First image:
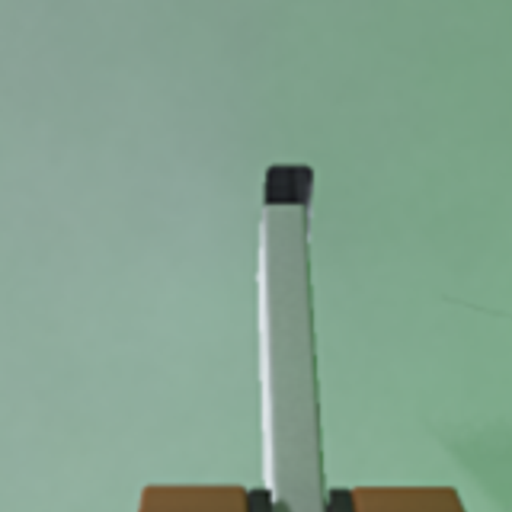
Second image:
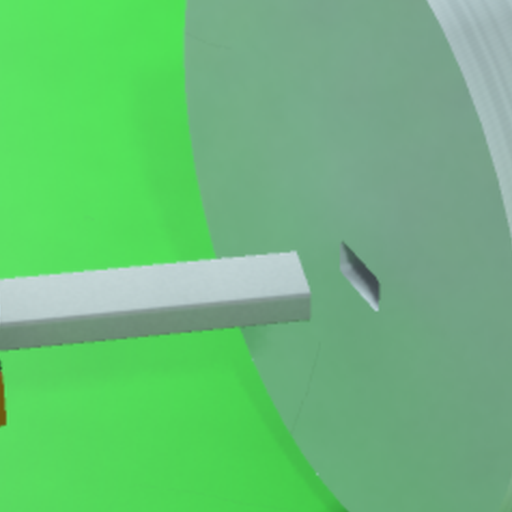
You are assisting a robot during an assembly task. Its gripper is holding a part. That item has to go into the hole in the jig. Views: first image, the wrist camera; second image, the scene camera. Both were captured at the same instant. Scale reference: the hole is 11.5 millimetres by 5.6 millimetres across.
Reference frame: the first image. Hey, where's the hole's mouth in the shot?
(287, 213)

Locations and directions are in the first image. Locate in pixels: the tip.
(281, 244)

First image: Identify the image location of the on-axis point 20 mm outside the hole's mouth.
(299, 285)

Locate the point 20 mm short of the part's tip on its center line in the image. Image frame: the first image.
(287, 368)

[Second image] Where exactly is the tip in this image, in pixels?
(302, 285)

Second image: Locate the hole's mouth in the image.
(359, 275)

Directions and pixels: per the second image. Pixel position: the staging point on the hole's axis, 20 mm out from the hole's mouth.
(231, 313)

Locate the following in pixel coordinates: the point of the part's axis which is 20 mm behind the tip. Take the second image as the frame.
(160, 299)

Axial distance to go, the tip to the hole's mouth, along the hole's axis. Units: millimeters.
9.0 mm

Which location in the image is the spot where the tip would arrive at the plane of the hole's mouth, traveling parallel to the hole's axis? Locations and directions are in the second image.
(359, 268)

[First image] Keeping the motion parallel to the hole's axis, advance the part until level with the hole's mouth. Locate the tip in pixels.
(277, 213)

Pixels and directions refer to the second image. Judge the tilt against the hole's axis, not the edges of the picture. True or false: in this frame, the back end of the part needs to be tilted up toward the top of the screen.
False

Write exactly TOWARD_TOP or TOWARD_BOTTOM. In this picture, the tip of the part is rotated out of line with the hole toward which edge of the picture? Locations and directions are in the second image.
TOWARD_BOTTOM

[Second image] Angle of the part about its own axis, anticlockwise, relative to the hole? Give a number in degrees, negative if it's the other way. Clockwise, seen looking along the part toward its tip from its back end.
0

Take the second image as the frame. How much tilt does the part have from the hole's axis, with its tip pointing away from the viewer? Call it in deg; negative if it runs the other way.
-12

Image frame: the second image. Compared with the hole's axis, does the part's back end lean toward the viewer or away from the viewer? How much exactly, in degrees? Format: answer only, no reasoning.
12° away

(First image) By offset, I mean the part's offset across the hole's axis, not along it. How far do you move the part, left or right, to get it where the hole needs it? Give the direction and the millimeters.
1.2 mm right

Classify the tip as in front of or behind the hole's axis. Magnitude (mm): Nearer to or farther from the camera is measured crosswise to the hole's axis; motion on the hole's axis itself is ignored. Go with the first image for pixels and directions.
0.3 mm in front
